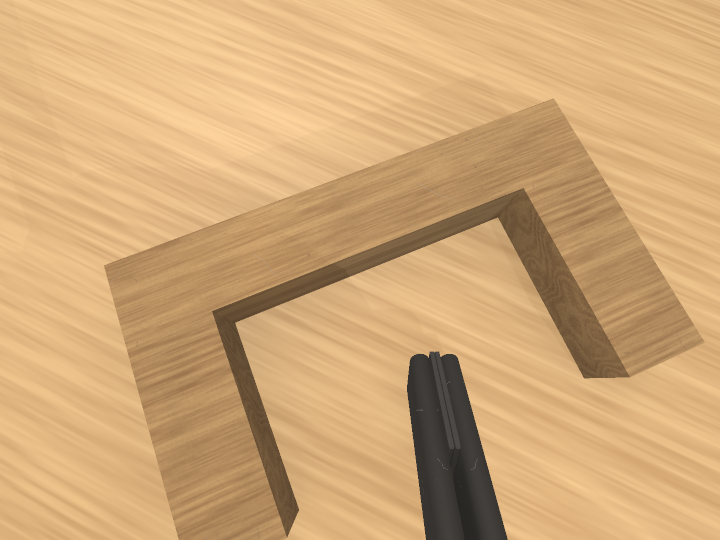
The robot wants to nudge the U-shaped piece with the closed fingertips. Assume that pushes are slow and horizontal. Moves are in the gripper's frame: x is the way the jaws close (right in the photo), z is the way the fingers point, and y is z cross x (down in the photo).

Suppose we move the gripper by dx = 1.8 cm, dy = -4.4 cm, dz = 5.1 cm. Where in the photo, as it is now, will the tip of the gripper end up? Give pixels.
(474, 174)

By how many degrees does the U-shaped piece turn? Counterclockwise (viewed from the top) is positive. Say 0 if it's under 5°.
12
